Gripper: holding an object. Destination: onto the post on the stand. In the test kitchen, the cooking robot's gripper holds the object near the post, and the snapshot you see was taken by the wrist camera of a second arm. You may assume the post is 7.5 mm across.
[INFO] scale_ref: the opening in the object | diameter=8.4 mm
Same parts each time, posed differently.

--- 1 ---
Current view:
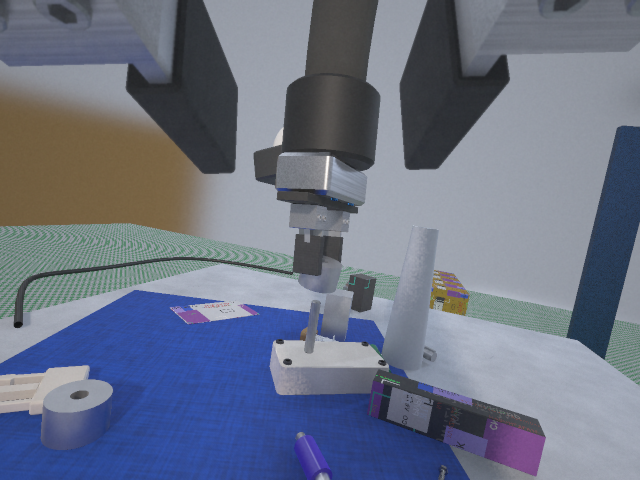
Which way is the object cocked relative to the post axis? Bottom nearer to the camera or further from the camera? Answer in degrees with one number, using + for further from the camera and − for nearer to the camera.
7
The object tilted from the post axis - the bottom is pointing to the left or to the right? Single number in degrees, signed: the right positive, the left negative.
-6
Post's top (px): [316, 301]
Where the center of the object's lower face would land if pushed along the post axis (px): [314, 300]
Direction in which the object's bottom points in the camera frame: [-0.25, 0.94, 0.22]

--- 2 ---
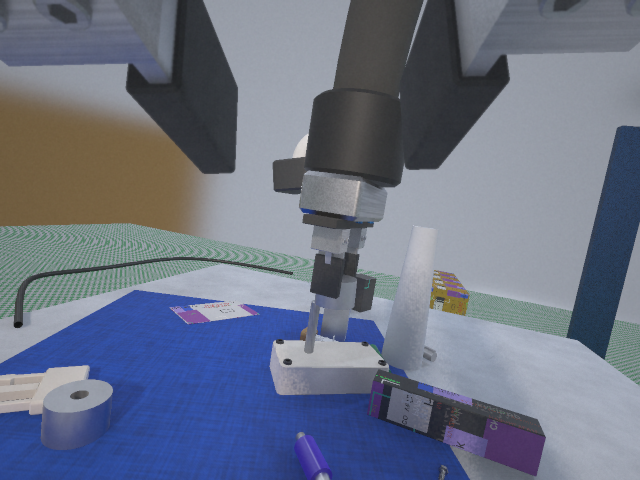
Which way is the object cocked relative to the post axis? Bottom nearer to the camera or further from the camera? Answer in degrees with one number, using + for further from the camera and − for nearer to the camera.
0
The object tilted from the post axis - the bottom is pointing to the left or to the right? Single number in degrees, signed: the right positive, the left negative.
4
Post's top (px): [316, 301]
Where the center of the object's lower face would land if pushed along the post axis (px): [334, 306]
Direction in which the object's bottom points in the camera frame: [-0.09, 0.99, 0.11]

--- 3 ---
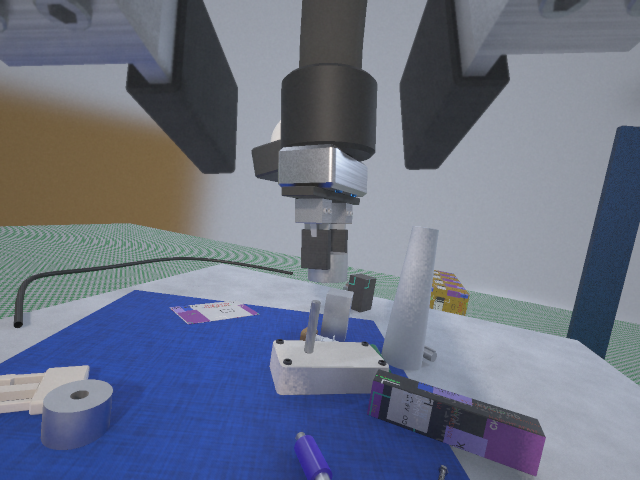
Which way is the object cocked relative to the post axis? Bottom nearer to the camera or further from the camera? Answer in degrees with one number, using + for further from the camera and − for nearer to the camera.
-3
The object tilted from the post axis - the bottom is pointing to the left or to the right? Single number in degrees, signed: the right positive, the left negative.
8
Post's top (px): [316, 301]
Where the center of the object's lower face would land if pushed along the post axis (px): [323, 303]
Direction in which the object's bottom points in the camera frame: [-0.02, 1.00, 0.05]

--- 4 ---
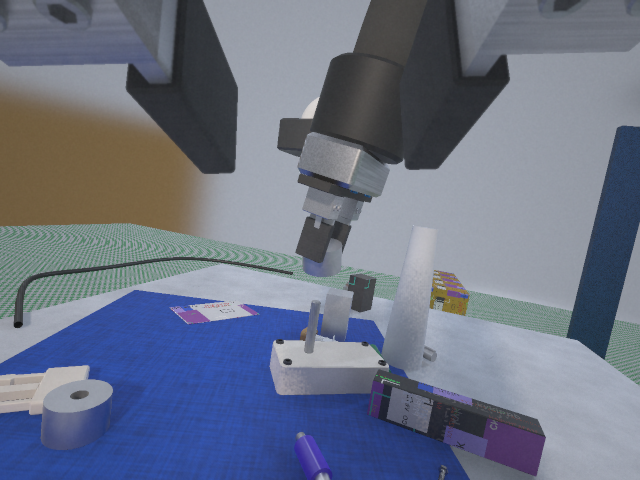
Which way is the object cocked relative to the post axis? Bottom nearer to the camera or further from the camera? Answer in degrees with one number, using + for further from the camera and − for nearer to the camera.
16
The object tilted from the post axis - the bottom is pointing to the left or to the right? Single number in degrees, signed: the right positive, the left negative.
7
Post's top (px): [316, 301]
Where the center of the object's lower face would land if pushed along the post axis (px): [316, 300]
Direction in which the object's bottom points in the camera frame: [-0.02, 0.93, 0.37]

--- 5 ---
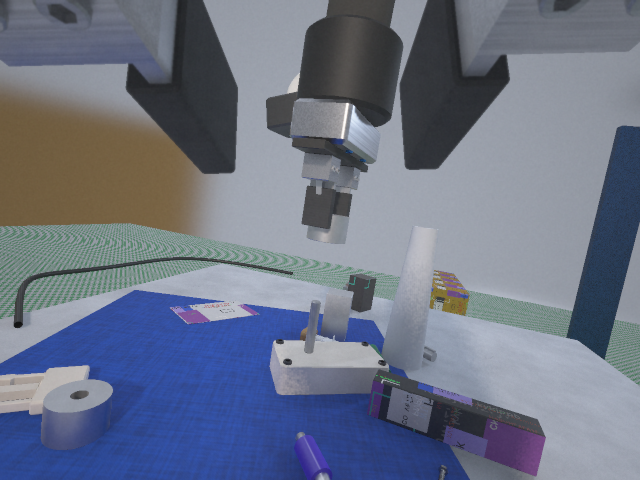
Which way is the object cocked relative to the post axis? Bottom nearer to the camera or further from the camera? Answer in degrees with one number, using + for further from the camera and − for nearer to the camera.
0
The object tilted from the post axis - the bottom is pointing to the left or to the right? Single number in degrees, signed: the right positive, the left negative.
0
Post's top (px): [316, 301]
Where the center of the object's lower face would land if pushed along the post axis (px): [316, 301]
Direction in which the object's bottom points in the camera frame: [-0.15, 0.98, 0.11]

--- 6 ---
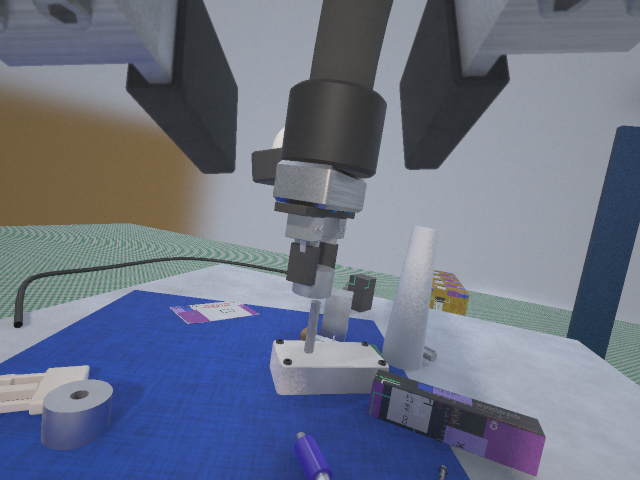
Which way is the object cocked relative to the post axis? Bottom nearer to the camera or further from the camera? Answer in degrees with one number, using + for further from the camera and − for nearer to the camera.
0
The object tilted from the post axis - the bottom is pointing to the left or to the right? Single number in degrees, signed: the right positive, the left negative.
0
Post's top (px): [316, 301]
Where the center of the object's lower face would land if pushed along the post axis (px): [309, 301]
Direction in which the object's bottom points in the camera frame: [-0.15, 0.98, 0.11]

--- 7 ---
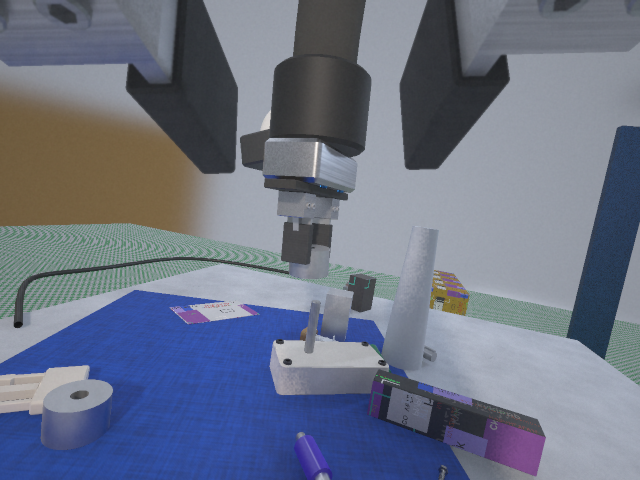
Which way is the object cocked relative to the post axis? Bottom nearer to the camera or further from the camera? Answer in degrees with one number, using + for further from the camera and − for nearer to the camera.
3
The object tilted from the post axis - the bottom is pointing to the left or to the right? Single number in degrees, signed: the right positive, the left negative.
6
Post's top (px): [316, 301]
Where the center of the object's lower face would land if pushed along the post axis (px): [304, 300]
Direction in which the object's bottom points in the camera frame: [-0.05, 0.99, 0.16]

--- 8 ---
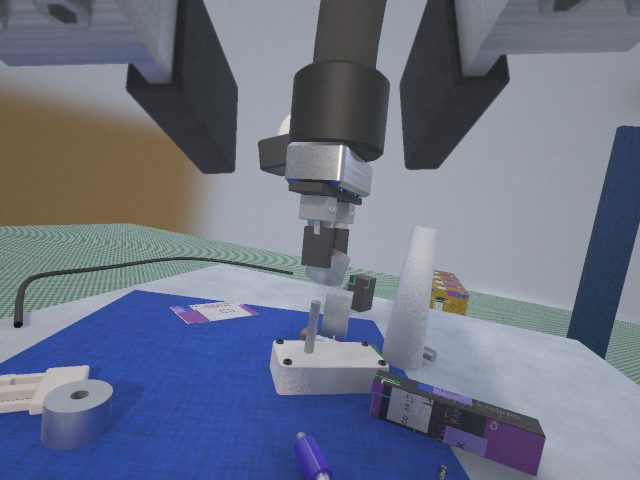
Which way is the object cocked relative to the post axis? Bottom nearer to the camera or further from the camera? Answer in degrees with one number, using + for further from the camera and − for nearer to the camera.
8
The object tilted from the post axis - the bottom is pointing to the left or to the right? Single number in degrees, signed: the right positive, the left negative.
-9
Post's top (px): [316, 301]
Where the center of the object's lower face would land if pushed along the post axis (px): [319, 302]
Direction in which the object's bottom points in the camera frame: [-0.30, 0.92, 0.24]
